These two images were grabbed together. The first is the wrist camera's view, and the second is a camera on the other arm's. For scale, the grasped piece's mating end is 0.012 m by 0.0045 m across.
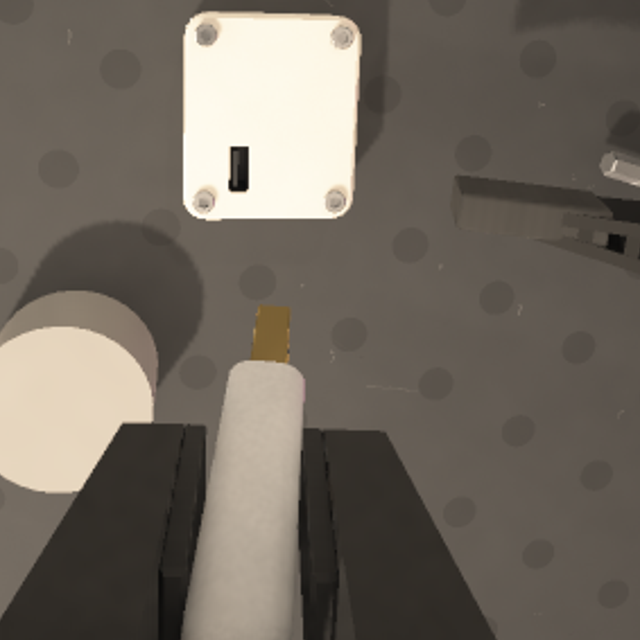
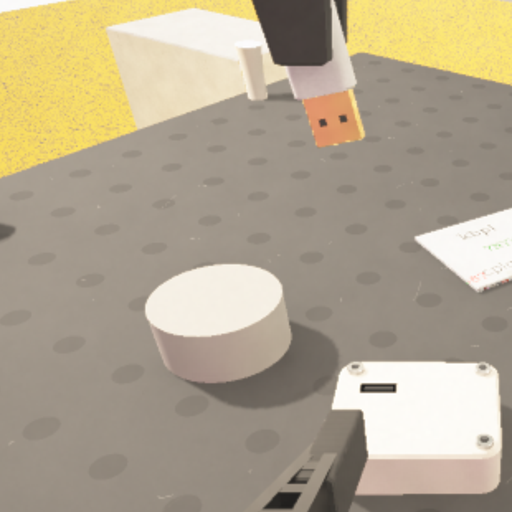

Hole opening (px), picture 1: (238, 169)
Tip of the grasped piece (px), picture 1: (273, 339)
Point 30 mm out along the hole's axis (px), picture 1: (247, 203)
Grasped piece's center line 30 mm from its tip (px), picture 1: (249, 545)
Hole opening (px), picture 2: (378, 387)
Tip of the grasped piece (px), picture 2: (341, 142)
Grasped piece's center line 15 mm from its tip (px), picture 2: (323, 80)
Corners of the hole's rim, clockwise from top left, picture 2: (360, 382), (397, 383), (396, 393), (358, 393)
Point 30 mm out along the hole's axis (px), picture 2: (370, 315)
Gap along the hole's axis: 85 mm
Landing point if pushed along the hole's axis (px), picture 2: (370, 387)
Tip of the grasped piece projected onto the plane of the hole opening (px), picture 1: (238, 178)

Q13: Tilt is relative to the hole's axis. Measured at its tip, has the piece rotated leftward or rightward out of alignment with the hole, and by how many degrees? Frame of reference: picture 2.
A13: Rightward, 10°

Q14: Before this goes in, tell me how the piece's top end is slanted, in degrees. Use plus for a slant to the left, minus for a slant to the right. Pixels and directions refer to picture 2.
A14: +10°

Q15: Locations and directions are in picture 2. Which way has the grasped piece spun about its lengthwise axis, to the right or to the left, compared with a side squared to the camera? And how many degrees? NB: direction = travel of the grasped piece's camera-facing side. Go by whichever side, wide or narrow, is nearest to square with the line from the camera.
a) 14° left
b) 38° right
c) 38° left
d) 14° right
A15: a

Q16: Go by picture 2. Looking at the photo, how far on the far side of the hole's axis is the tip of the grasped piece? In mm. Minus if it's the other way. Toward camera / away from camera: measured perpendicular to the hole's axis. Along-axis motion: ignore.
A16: 1

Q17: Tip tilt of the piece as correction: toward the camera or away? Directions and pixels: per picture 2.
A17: As correction, the tip should be tilted 13° away from the camera.

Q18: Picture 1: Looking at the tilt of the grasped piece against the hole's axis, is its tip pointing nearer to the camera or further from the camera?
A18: Nearer

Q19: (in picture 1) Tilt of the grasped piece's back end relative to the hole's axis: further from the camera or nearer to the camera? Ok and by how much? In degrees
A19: Further, 10°

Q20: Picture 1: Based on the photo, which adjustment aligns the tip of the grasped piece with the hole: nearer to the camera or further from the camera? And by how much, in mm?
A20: Nearer, 2 mm

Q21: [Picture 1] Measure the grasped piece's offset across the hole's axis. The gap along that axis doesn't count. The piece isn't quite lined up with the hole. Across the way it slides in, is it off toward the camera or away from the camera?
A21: away
